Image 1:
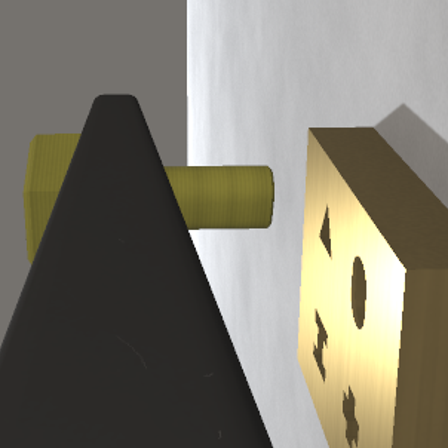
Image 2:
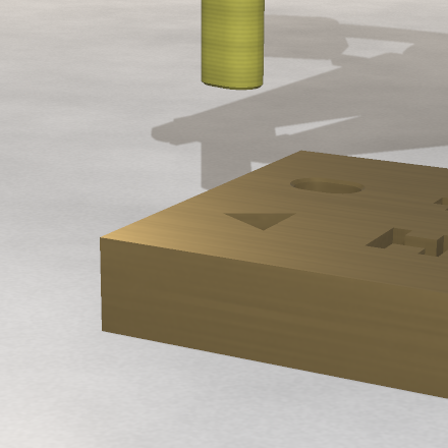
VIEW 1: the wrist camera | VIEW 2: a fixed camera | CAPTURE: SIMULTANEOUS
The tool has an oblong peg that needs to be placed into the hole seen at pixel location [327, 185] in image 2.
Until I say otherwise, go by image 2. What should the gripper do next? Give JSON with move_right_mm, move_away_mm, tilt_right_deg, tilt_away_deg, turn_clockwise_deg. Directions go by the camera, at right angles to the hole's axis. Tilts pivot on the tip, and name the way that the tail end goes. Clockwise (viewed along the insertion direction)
{"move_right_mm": 15.1, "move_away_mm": -4.9, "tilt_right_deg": 0, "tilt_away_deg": 0, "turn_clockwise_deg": -16}
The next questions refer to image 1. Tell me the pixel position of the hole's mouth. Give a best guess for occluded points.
[358, 292]
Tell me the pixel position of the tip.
[270, 196]
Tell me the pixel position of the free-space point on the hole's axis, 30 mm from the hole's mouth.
[172, 295]
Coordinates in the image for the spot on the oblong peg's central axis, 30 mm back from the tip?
[80, 199]
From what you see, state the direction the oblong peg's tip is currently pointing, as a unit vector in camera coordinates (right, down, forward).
[1.00, -0.01, 0.05]
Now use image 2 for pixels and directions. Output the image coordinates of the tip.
[232, 85]
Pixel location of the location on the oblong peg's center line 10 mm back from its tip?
[232, 19]
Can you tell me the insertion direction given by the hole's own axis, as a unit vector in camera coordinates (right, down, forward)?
[-0.02, 0.95, 0.31]
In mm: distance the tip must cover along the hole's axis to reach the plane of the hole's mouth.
15 mm
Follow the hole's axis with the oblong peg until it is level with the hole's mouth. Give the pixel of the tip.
[231, 176]
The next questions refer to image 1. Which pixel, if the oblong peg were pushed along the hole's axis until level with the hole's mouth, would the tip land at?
[360, 195]
